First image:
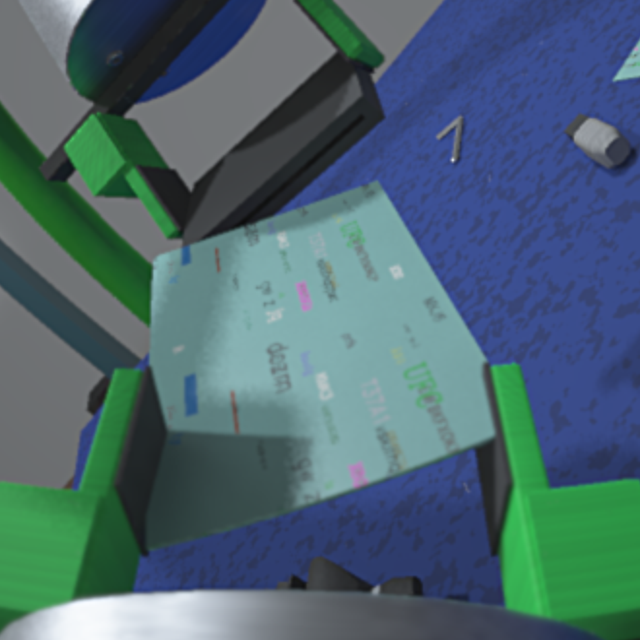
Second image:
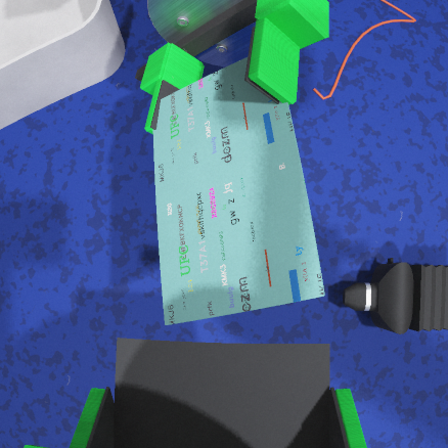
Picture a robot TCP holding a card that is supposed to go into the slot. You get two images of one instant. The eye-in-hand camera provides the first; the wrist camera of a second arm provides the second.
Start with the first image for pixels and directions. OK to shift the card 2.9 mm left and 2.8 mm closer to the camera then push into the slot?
Not yet. That move goes the wrong way. Tilt the card's rear end 6° left and 5° farther from the camera, pivoting on its leading end. Twist it 27° counterclockwise, as seen from its rear end. Shift the card 2.9 mm right and 2.8 mm closer to the camera. Then push it straight in.
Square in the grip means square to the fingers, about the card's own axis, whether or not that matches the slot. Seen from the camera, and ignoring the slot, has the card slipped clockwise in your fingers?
No
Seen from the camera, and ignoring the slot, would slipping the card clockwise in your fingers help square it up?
Yes
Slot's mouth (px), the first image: (278, 191)
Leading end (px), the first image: (265, 221)
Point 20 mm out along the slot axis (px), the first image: (278, 237)
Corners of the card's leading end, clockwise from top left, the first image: (159, 254), (371, 182), (372, 185), (160, 258)
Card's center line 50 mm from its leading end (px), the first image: (296, 347)
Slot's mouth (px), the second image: (222, 343)
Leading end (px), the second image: (236, 313)
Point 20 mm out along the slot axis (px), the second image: (224, 275)
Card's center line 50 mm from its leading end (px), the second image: (218, 159)
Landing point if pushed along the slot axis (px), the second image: (236, 343)
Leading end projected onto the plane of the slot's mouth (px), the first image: (265, 201)
